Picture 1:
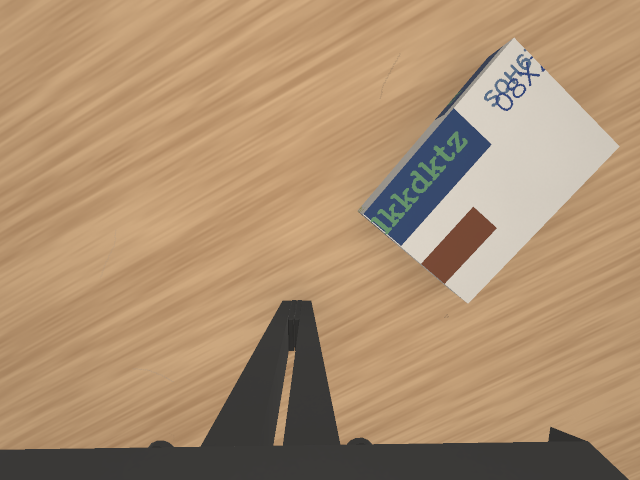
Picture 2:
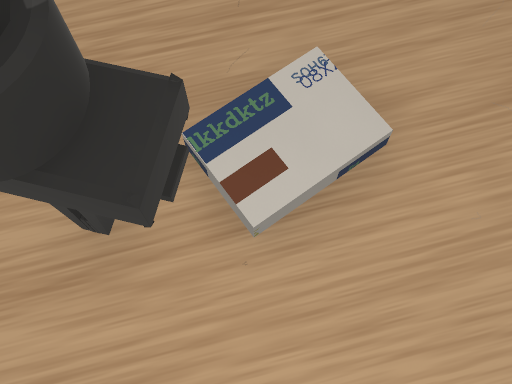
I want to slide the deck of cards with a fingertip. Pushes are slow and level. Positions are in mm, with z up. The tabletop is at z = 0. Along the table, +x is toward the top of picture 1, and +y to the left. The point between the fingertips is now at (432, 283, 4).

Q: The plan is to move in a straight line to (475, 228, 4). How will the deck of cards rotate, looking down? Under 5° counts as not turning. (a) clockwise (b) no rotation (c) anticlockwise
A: b

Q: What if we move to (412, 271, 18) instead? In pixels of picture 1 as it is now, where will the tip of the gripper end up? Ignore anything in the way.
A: (321, 366)

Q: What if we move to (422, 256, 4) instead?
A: (351, 331)
